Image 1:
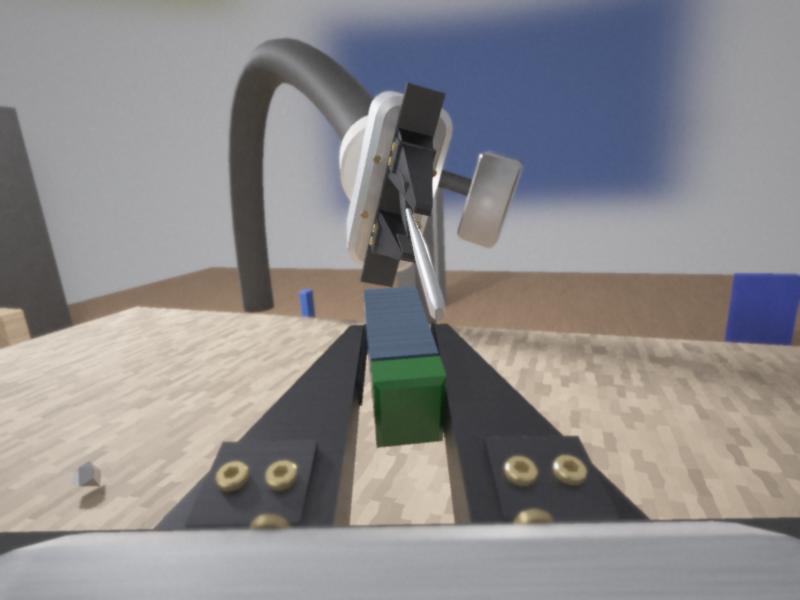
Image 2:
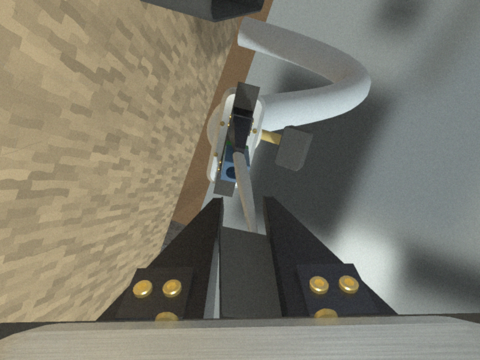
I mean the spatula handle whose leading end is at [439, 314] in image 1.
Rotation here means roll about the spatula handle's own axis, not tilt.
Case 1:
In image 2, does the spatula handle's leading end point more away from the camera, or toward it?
Away
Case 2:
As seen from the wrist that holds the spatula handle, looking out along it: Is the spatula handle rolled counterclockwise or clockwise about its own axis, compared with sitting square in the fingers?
Clockwise
